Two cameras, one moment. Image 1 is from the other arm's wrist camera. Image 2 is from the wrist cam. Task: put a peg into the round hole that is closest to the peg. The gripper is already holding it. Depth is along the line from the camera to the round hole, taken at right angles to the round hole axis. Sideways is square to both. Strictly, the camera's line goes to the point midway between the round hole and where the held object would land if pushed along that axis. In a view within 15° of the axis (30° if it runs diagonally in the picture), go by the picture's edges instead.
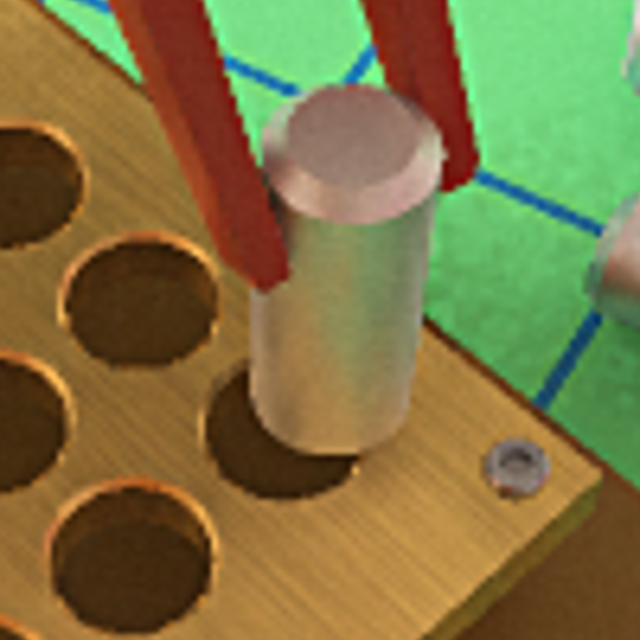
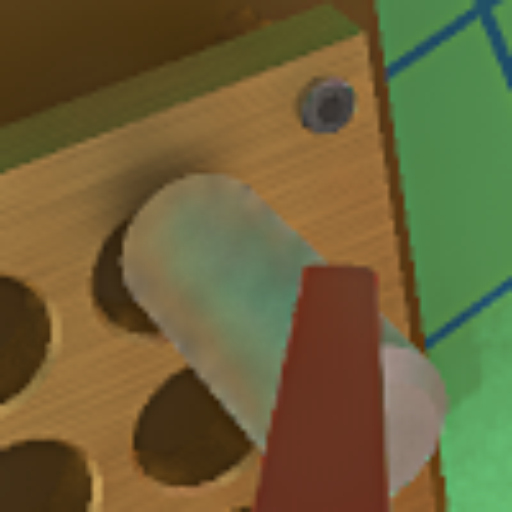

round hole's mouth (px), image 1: (285, 424)
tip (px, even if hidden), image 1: (329, 400)
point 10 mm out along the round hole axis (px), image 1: (285, 368)
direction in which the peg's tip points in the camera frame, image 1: [0.06, 0.56, 0.83]
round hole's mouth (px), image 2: (170, 270)
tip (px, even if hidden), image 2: (187, 237)
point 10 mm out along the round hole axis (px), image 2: (215, 322)
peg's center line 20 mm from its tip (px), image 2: (279, 335)
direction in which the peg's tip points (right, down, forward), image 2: [-0.46, -0.36, 0.81]
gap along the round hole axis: 1.7 mm
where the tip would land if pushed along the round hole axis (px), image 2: (179, 228)
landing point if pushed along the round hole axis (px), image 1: (329, 409)

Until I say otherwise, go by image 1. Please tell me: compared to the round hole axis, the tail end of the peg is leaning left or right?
right

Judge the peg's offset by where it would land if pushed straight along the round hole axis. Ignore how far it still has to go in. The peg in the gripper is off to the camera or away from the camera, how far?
Away from the camera, 1.7 mm.

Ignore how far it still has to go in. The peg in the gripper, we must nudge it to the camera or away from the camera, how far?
To the camera, 1.7 mm.

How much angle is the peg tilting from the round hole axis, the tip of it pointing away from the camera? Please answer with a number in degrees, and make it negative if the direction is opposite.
-3

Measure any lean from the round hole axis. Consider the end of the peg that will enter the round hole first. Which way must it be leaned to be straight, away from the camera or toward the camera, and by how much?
Away from the camera, 3°
